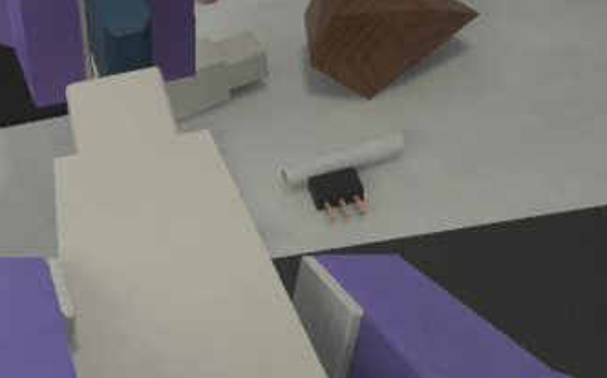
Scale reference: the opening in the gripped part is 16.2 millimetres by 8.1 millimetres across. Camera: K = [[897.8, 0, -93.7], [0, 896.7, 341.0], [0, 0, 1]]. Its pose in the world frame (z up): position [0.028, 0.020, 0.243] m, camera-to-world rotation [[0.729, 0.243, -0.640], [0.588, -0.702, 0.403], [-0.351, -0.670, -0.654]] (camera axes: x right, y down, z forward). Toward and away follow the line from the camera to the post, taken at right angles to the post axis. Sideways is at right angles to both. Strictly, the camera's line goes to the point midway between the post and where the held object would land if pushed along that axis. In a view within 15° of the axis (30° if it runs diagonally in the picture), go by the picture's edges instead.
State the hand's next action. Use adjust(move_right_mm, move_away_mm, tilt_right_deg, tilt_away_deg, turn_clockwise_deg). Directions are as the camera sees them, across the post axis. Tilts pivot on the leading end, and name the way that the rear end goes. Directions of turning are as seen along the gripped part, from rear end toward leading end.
adjust(4.9, -5.1, 3, -5, 1)

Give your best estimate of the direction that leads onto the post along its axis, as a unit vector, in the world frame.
[-0.63, 0.78, -0.02]

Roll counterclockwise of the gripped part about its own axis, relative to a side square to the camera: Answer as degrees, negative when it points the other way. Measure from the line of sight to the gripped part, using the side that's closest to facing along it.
-6
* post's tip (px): (131, 71)
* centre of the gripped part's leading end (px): (117, 135)
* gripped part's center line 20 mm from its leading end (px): (137, 223)
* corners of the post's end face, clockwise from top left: (116, 36), (142, 31), (146, 103), (121, 108)
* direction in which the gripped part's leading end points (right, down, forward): [0.02, -0.75, 0.66]
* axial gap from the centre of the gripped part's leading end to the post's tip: 7.5 mm
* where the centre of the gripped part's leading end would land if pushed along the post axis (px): (110, 110)
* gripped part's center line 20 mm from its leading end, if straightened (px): (141, 212)
